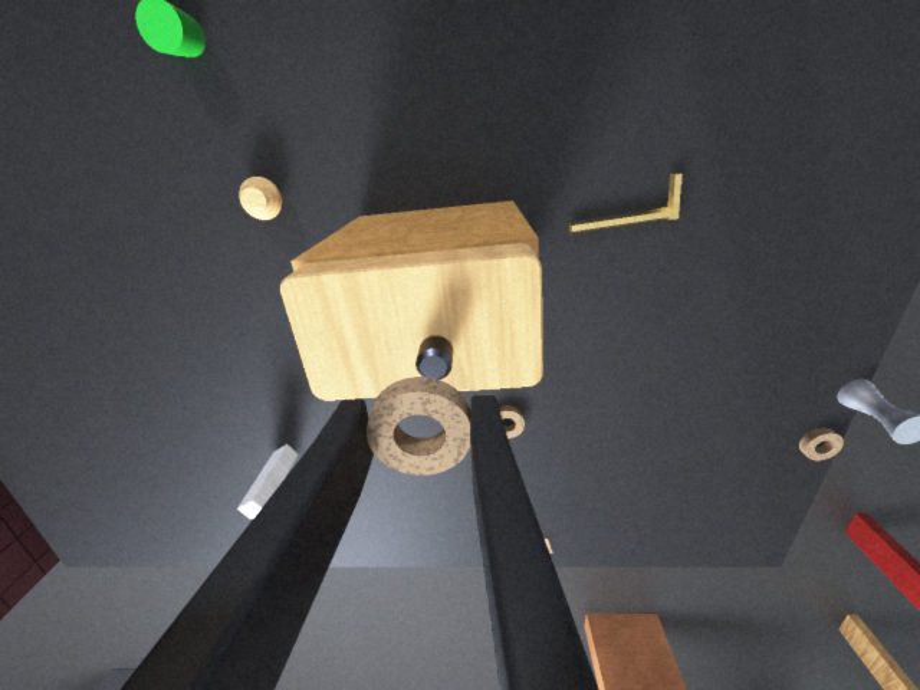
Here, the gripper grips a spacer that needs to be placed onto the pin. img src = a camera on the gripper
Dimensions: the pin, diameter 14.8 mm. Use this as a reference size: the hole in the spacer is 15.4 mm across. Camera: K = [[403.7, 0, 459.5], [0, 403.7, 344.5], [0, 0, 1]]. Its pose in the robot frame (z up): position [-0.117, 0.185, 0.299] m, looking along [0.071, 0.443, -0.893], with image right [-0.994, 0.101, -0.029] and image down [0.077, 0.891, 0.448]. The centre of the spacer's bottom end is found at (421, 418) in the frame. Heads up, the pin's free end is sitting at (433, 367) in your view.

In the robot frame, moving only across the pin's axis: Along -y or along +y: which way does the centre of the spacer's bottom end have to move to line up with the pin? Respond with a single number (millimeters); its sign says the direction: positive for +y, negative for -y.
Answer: +3.7

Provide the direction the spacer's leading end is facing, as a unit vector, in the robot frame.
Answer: [0.04, -0.02, -1.00]

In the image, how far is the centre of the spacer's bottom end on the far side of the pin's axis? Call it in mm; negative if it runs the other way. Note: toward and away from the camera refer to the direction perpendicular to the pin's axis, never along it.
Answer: -3.6

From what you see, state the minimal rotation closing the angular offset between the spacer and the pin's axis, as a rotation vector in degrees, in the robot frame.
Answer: [1, 2, 0]

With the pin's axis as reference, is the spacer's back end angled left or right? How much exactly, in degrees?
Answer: 2 degrees right

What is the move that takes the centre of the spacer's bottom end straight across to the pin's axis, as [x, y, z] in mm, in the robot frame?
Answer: [0.2, 3.7, 0.0]

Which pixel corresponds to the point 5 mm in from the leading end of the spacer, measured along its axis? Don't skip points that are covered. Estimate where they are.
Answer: (420, 428)

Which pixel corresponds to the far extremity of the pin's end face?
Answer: (431, 378)

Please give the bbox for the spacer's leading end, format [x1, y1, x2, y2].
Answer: [371, 376, 471, 456]

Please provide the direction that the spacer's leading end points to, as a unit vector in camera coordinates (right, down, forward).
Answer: [-0.01, -0.46, 0.89]

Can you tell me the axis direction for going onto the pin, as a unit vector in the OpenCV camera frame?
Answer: [0.03, -0.45, 0.89]

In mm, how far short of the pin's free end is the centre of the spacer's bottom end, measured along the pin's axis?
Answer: 38.2 mm

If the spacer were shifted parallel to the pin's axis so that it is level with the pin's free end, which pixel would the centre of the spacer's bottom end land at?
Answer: (432, 359)

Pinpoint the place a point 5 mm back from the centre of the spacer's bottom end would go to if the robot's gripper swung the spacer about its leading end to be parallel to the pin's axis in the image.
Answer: (419, 428)
